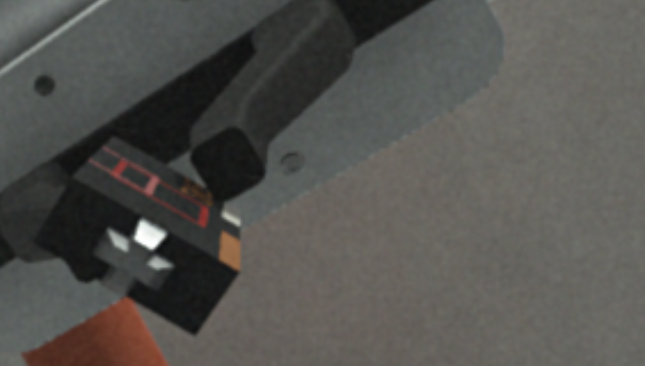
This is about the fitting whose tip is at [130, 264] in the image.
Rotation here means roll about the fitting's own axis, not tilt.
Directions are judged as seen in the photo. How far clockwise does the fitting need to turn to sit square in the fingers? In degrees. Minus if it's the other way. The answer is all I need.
28

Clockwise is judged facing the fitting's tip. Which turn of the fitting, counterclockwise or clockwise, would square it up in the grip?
Clockwise

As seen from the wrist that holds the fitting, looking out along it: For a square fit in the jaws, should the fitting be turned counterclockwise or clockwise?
Counterclockwise
